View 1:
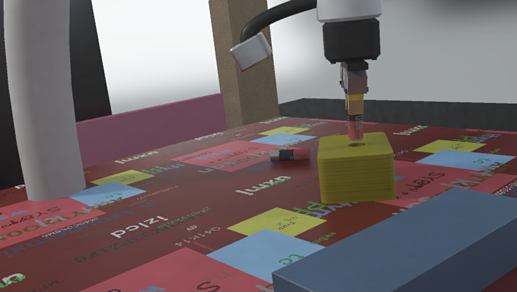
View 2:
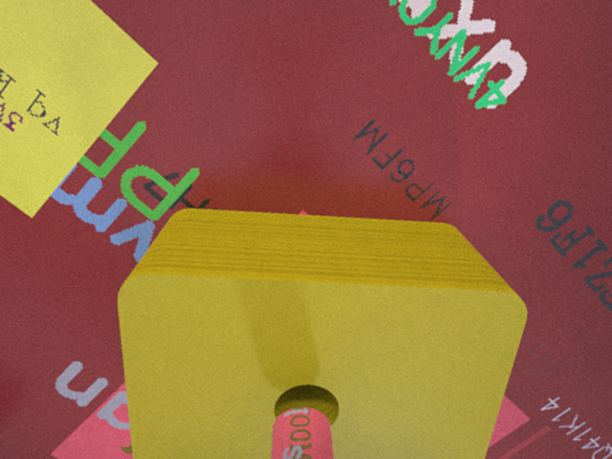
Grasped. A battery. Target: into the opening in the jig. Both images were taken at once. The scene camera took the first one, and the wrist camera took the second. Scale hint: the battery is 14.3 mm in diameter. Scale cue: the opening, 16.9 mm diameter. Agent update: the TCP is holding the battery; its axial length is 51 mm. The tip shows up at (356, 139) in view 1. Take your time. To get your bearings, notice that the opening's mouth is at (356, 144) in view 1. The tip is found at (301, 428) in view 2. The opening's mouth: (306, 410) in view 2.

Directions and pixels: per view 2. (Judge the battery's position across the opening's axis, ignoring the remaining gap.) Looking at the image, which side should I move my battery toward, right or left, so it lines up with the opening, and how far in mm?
Right, 1 mm
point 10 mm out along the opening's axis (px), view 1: (355, 134)
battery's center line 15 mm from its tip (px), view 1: (355, 124)
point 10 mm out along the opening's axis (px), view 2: (308, 442)
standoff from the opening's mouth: 6 mm
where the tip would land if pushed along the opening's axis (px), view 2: (301, 410)
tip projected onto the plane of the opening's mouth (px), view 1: (356, 145)

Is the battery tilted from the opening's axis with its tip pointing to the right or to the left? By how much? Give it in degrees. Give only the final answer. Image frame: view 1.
1° left
